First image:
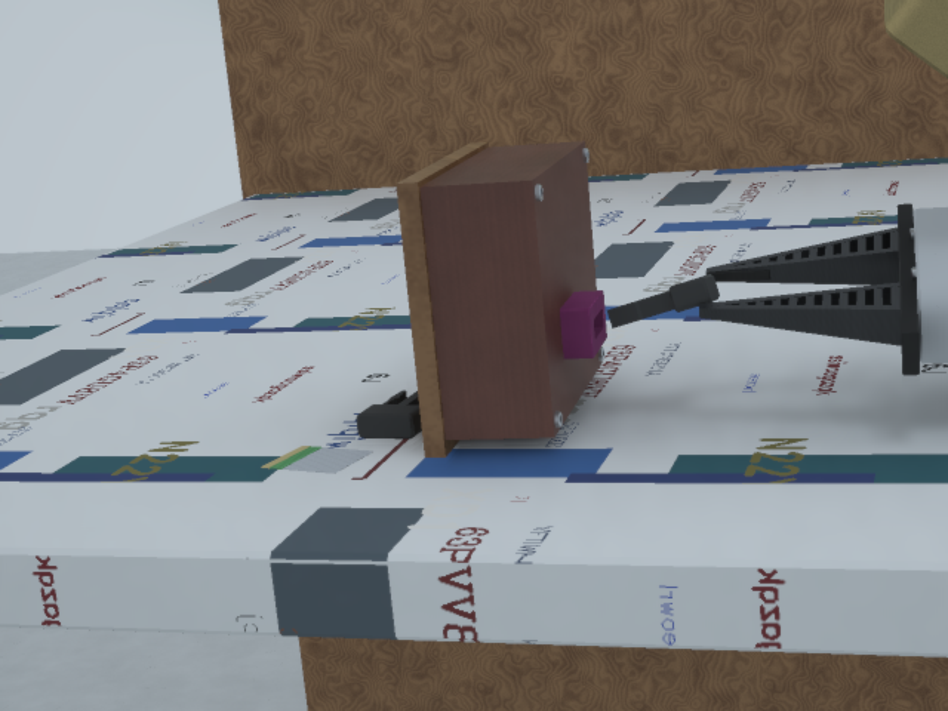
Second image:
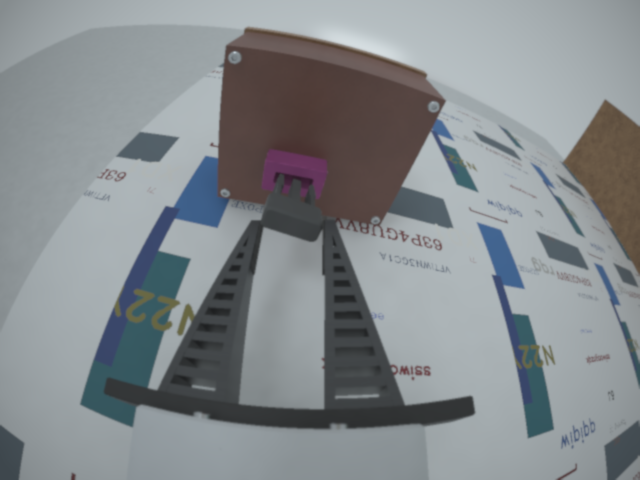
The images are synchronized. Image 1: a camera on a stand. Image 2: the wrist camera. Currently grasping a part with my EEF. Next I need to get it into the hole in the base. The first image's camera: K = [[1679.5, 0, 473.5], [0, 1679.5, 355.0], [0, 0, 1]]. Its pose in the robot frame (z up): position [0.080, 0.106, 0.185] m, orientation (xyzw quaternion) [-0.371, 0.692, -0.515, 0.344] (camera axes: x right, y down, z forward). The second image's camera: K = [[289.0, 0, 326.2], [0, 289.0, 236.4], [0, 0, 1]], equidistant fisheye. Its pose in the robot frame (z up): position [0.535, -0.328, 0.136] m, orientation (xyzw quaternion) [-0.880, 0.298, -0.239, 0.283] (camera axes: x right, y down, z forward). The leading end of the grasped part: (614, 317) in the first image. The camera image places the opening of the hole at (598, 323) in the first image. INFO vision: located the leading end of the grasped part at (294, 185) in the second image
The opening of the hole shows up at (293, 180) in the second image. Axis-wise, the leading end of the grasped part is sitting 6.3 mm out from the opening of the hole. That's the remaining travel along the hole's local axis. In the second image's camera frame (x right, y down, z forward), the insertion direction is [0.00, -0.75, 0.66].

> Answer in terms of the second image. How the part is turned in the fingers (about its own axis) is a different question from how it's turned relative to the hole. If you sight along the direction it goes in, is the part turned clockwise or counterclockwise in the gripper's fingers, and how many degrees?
Clockwise, 23.4 degrees
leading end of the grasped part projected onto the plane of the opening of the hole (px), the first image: (598, 318)
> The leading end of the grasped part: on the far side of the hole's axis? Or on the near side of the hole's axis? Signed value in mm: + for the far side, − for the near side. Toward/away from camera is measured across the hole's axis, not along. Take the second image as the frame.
-1.8
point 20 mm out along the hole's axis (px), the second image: (289, 205)
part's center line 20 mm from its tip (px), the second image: (293, 203)
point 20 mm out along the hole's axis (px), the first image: (649, 321)
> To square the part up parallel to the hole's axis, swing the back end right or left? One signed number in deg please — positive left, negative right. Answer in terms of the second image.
0.9
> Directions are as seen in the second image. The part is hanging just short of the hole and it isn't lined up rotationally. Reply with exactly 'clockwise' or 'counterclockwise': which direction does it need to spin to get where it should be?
counterclockwise
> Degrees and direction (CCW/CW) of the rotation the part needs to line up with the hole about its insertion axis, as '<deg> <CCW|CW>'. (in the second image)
9.3 CCW
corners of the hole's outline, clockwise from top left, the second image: (275, 171), (314, 179), (310, 190), (273, 183)
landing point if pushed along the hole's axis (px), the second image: (295, 178)
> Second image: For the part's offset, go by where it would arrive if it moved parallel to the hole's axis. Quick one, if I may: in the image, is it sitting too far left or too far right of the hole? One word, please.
right
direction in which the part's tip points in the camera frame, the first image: [-0.91, 0.28, 0.30]
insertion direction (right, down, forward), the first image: [-0.97, 0.03, 0.25]
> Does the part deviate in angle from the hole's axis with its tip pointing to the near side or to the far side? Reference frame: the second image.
far side
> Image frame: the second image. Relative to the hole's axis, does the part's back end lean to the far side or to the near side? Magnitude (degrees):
15.0 deg to the near side
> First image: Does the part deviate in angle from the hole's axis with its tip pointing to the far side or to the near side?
far side
